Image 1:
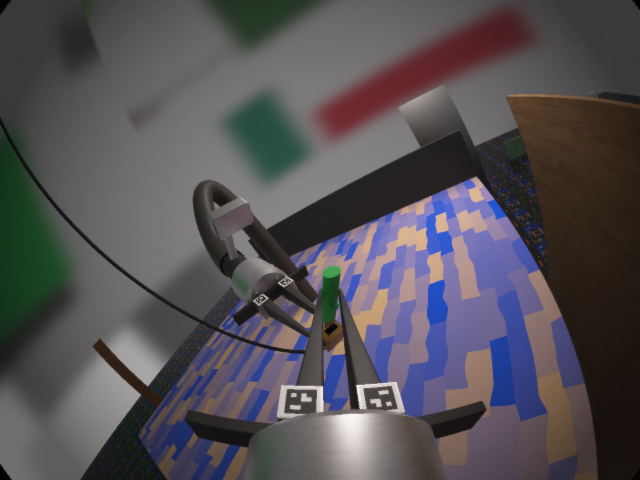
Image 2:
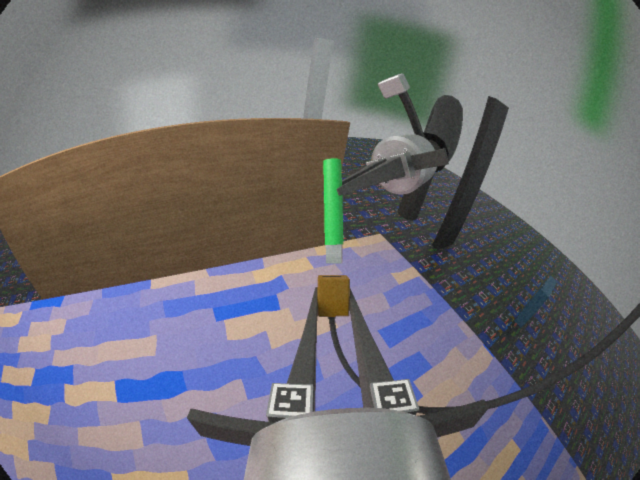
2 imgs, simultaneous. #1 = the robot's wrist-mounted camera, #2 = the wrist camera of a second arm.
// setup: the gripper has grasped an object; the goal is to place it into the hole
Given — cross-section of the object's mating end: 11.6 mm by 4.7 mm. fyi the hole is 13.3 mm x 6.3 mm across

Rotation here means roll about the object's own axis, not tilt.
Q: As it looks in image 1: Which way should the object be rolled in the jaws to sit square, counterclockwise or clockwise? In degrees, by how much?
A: 31° clockwise

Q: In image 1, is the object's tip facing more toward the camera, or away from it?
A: Away
